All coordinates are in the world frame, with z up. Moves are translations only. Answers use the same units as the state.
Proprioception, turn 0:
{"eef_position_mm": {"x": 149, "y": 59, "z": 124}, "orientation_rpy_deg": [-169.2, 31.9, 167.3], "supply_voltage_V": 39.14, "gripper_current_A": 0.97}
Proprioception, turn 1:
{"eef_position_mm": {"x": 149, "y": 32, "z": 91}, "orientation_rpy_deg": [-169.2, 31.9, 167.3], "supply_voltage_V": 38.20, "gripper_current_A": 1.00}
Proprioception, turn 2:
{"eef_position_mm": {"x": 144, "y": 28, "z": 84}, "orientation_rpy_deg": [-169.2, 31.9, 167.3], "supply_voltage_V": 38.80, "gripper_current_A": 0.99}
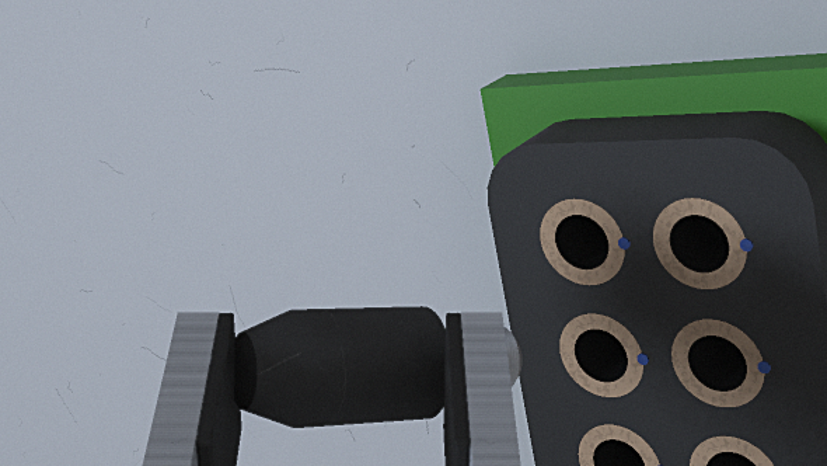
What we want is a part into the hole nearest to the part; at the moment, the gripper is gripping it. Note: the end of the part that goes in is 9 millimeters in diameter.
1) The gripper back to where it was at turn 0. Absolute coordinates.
{"x": 149, "y": 59, "z": 124}
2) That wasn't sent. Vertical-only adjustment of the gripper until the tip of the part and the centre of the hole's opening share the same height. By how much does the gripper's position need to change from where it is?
{"x": 0, "y": 0, "z": -36}
